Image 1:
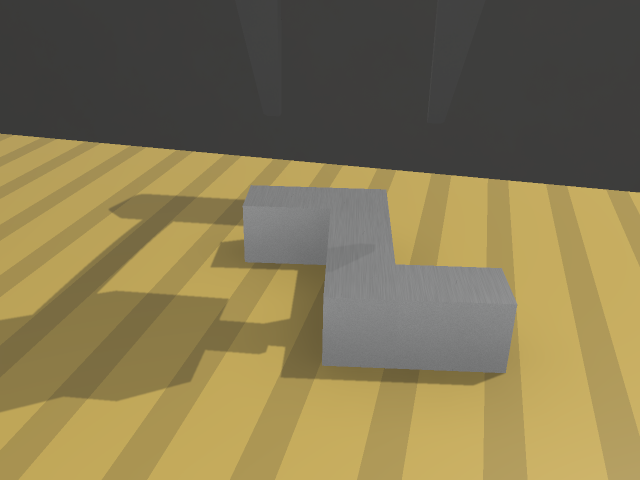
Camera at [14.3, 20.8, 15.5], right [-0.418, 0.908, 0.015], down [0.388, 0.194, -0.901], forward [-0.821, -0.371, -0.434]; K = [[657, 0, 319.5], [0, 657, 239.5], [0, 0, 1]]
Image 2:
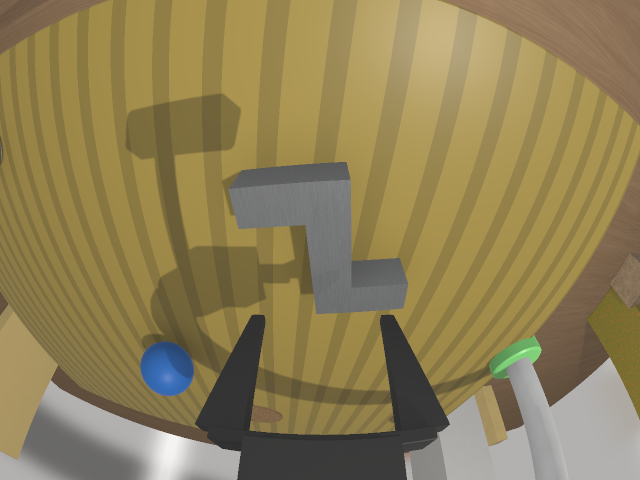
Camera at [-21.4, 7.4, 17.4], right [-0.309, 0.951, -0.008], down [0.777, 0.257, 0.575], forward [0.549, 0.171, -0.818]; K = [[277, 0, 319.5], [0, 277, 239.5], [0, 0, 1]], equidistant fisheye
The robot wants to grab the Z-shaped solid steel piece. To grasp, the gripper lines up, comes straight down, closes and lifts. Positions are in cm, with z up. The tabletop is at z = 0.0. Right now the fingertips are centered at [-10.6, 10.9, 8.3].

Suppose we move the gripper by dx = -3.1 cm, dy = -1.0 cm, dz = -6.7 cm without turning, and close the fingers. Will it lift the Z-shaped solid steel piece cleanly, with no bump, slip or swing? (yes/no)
no

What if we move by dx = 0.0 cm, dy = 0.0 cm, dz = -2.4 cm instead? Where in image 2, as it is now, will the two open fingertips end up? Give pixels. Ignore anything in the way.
[271, 286] and [374, 286]

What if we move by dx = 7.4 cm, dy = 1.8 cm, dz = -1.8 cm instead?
[275, 359] and [354, 360]

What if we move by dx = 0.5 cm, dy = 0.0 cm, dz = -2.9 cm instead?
[270, 285] and [369, 285]

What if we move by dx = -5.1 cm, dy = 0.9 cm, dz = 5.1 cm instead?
[300, 359] and [494, 344]
